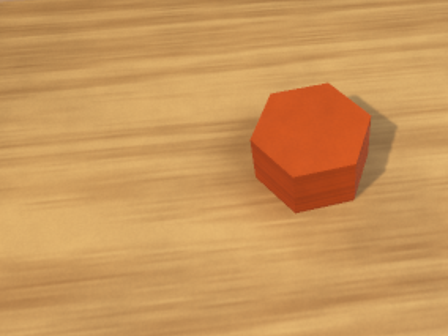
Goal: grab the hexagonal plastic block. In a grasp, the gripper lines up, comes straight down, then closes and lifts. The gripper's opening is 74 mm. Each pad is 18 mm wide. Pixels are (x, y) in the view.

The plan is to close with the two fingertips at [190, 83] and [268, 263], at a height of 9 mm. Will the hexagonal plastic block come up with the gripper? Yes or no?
No
